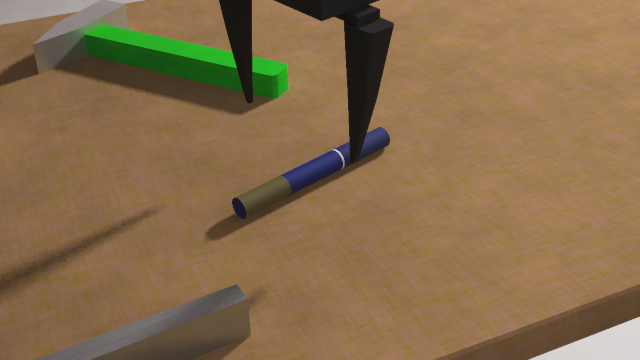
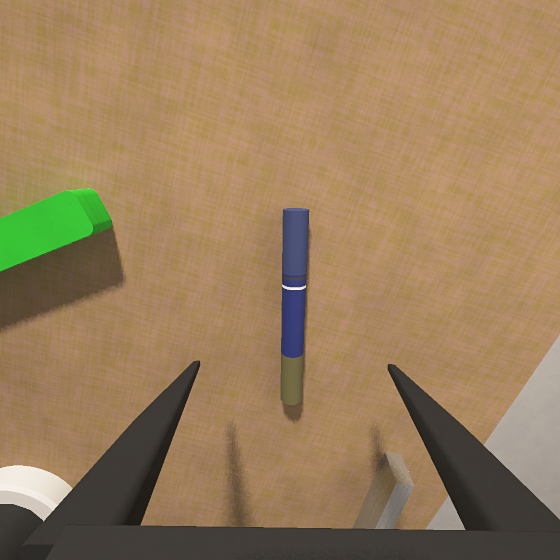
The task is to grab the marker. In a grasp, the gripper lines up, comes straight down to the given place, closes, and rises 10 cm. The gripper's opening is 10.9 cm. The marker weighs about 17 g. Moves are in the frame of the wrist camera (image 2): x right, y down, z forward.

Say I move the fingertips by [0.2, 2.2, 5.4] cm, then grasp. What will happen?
It's held firmly, and lifts cleanly.

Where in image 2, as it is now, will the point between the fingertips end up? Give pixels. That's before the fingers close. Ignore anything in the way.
[293, 375]

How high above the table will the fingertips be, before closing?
0.4 cm
